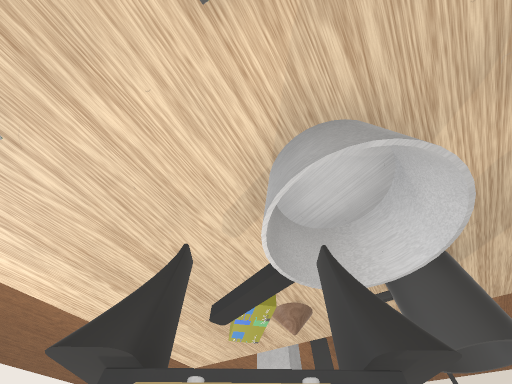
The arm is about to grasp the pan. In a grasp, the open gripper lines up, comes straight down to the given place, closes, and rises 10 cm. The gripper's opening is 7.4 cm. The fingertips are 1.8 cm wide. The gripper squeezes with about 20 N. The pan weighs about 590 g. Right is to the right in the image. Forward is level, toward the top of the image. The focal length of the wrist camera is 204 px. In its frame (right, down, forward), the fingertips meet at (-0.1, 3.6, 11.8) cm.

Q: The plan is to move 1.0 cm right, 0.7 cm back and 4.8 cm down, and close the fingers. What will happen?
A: It's held firmly, and lifts cleanly.

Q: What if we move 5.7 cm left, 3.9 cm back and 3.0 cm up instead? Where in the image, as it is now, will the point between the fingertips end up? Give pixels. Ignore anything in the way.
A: (154, 342)

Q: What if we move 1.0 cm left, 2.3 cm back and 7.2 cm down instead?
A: (244, 207)

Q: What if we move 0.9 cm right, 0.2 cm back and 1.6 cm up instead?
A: (271, 281)

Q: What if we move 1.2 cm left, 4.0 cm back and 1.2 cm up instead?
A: (235, 309)

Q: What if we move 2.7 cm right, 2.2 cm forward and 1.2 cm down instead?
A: (303, 210)

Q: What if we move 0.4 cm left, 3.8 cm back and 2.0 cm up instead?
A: (247, 322)

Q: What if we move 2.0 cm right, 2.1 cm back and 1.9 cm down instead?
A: (283, 252)

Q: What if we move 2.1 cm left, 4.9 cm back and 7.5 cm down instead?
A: (235, 225)
